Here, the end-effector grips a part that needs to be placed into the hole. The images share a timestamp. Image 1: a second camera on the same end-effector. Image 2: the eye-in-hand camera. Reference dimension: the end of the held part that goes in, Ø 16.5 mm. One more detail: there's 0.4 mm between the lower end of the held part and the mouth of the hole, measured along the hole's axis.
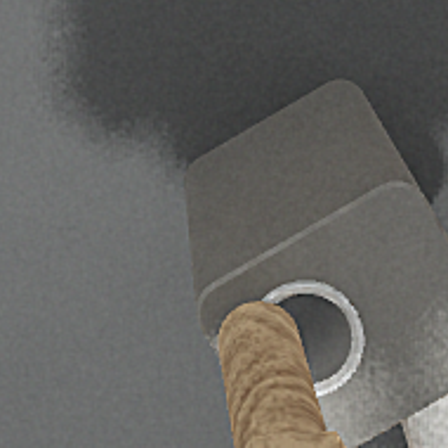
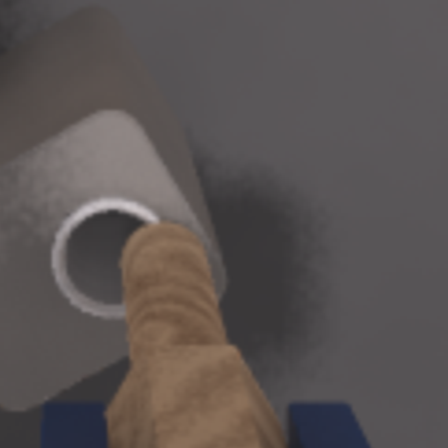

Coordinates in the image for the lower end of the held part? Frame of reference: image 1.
[258, 341]

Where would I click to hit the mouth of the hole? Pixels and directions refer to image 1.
[306, 342]

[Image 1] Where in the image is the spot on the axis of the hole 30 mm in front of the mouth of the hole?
[332, 441]

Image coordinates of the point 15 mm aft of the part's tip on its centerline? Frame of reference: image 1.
[269, 388]

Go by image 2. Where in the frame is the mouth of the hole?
[113, 260]

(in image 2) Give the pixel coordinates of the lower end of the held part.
[164, 264]

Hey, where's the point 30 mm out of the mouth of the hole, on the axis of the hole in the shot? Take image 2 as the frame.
[125, 359]

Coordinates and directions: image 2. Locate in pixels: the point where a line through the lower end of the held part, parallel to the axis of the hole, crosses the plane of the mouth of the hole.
[163, 263]

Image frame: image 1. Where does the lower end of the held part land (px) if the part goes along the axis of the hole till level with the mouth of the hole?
[258, 340]

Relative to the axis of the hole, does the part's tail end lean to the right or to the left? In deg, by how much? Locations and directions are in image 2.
1 degree left

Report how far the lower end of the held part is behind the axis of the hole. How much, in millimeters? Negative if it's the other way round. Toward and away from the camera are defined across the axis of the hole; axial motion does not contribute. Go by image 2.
+2.0

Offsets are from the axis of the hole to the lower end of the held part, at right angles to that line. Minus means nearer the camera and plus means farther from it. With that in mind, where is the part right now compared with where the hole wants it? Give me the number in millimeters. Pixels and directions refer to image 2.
+2.0 mm

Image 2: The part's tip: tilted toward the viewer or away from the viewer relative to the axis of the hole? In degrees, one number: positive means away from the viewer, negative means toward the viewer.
+1

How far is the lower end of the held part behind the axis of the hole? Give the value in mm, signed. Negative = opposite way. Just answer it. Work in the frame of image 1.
-2.6
